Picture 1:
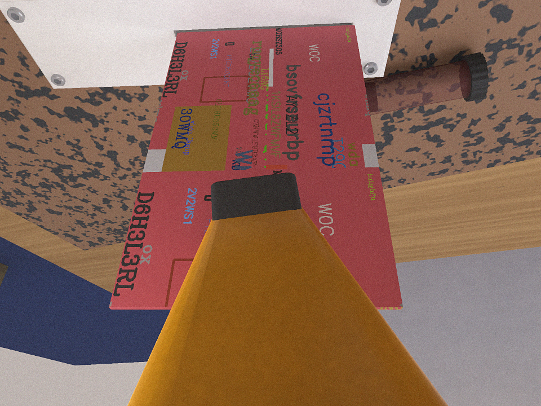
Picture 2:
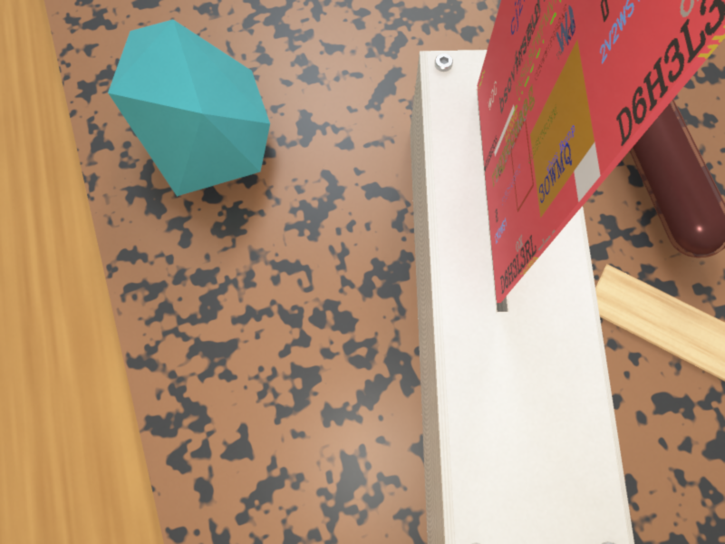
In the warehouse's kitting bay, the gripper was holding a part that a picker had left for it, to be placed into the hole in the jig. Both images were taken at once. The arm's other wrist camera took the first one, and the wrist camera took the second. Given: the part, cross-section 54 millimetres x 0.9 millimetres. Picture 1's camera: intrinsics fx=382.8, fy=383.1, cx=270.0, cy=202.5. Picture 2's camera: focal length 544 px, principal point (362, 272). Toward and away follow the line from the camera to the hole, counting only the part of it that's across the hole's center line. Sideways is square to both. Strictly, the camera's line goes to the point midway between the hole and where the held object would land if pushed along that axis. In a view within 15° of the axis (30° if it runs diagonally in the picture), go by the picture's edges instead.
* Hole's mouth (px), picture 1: (262, 30)
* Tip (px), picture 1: (264, 29)
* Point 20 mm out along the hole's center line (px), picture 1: (260, 73)
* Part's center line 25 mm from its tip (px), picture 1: (262, 85)
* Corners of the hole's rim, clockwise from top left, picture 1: (173, 31), (353, 23), (352, 30), (175, 37)
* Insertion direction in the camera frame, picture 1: [0.02, -0.84, 0.54]
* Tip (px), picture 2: (487, 186)
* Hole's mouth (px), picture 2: (491, 192)
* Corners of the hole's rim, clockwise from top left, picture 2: (477, 89), (486, 89), (508, 311), (497, 311)
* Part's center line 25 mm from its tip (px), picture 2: (516, 121)
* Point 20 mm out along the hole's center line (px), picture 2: (513, 144)
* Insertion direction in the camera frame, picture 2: [0.01, 0.32, 0.95]
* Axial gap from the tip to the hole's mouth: 1.2 mm
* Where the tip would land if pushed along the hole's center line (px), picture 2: (486, 189)
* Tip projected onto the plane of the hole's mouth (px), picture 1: (265, 27)

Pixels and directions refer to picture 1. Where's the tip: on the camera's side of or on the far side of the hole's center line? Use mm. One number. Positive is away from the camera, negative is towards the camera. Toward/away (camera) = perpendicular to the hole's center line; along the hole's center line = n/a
-1.1

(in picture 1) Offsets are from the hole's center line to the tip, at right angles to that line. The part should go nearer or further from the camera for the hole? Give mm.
Further, 1.1 mm.

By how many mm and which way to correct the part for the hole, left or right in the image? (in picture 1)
0.8 mm left

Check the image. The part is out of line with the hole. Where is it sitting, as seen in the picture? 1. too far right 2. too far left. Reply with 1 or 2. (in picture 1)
1
